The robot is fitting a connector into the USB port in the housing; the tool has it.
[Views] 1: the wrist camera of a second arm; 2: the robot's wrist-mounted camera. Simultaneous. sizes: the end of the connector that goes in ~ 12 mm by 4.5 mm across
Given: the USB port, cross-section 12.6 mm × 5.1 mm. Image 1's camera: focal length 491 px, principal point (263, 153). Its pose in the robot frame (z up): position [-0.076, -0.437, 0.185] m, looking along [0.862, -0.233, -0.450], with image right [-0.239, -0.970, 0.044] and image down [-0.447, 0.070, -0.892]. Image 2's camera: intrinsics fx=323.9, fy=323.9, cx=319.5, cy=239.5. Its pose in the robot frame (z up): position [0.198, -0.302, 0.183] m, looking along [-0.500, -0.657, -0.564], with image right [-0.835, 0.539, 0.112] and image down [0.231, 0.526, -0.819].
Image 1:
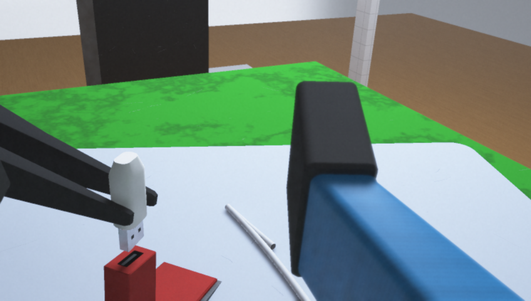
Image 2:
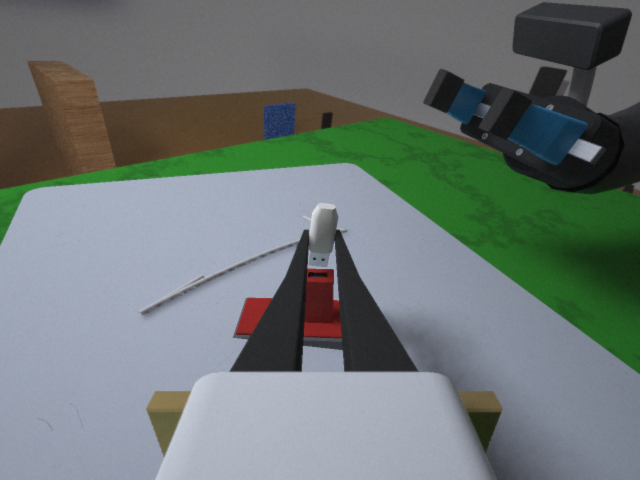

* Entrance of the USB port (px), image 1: (130, 258)
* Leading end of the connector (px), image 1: (132, 242)
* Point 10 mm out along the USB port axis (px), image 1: (130, 238)
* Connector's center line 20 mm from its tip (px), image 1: (129, 203)
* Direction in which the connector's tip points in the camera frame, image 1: [-0.07, 0.88, 0.47]
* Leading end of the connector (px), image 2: (317, 264)
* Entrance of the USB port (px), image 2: (317, 274)
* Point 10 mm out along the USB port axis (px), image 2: (317, 262)
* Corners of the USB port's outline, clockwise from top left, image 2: (308, 272), (327, 272), (327, 277), (307, 277)
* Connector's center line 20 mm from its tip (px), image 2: (321, 237)
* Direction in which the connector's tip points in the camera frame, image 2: [-0.12, 0.83, 0.54]
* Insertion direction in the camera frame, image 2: [0.01, 0.83, 0.56]
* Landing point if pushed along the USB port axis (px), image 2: (317, 274)
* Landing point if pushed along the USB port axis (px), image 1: (132, 258)

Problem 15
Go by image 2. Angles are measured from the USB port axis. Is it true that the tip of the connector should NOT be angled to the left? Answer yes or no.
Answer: yes

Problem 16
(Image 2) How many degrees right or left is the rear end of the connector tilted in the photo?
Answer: 7.5° right.

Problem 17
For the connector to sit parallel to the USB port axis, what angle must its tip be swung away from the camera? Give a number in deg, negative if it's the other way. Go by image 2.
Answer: 1.2

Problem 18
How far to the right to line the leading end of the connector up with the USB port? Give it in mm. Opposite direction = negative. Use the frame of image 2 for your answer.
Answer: -0.1
